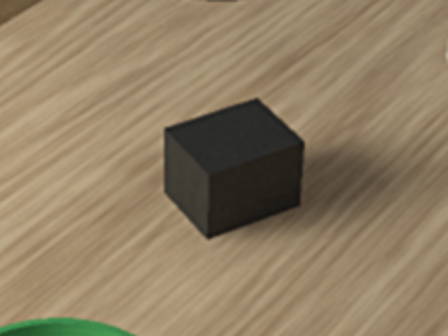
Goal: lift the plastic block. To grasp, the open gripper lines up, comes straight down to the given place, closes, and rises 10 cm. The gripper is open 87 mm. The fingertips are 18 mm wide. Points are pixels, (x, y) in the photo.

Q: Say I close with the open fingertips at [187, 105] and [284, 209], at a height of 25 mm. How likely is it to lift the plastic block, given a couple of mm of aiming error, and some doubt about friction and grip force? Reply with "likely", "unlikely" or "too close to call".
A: likely
